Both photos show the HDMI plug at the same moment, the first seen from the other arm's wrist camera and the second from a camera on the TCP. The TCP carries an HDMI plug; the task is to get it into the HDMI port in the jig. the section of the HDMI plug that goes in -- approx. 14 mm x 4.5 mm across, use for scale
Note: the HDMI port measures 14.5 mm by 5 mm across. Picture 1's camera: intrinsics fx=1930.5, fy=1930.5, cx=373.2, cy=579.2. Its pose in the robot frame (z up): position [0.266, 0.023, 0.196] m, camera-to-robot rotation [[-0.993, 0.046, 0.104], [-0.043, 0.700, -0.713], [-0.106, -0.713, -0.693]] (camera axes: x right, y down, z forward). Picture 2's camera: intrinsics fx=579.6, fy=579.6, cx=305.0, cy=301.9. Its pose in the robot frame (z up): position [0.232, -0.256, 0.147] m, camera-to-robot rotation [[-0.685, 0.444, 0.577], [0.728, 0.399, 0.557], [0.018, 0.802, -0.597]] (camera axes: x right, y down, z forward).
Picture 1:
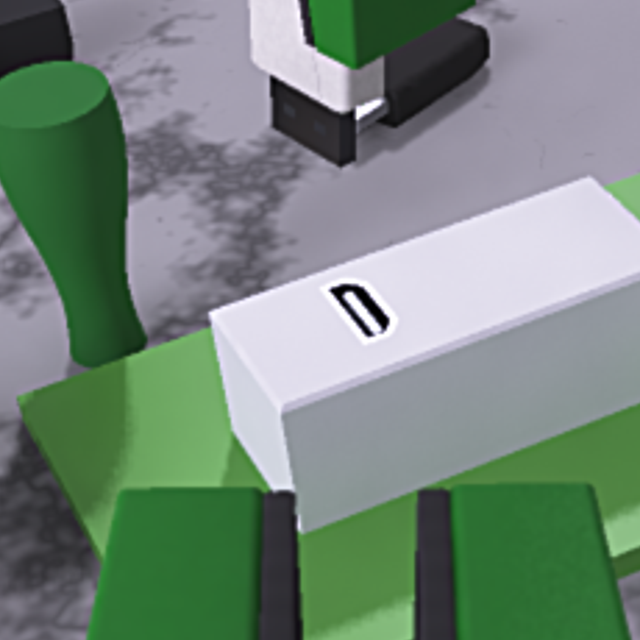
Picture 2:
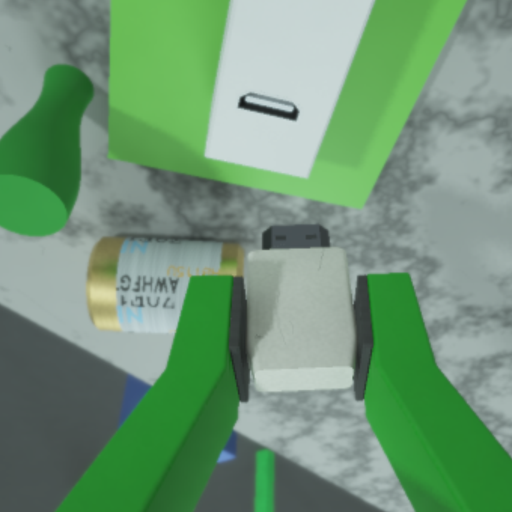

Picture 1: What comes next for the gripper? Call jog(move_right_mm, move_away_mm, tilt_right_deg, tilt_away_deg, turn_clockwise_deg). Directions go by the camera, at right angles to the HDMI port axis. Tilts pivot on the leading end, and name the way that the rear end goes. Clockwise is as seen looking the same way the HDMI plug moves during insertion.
jog(2.8, 9.0, -6, -2, 16)
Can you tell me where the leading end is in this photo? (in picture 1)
(318, 143)
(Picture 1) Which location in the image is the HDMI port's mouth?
(362, 308)
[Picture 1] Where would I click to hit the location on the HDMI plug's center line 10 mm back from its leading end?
(317, 72)
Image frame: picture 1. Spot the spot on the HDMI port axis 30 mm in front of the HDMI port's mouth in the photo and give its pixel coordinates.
(337, 128)
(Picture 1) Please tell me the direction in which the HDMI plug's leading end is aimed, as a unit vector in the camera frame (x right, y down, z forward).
[0.00, 0.75, 0.66]
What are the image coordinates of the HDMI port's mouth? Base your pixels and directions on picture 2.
(269, 106)
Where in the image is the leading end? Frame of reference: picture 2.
(295, 232)
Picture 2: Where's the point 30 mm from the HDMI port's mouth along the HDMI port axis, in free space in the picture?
(266, 194)
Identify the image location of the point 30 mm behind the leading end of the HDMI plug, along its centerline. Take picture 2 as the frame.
(301, 343)
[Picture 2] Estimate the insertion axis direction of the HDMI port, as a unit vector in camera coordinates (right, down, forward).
[-0.02, -0.80, 0.60]
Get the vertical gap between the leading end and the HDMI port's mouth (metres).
0.034 m
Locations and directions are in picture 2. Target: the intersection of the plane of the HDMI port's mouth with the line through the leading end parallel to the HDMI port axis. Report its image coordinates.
(294, 132)
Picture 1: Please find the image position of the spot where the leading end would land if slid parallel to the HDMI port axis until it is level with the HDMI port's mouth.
(348, 348)
